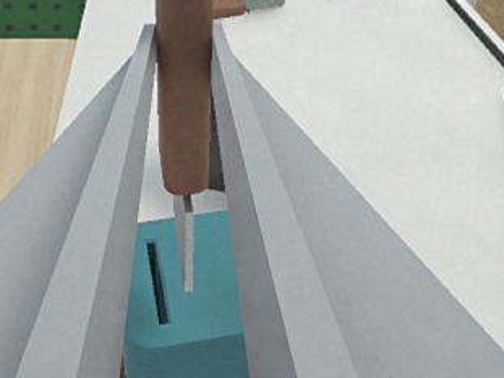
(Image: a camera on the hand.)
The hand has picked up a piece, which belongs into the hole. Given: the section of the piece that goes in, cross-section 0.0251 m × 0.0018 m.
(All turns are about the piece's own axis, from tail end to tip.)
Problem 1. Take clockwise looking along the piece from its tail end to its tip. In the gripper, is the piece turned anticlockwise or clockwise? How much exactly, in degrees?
Anticlockwise, 7°
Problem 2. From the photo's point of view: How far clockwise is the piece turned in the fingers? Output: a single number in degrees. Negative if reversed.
-7
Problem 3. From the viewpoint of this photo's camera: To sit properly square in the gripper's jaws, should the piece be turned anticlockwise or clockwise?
Clockwise
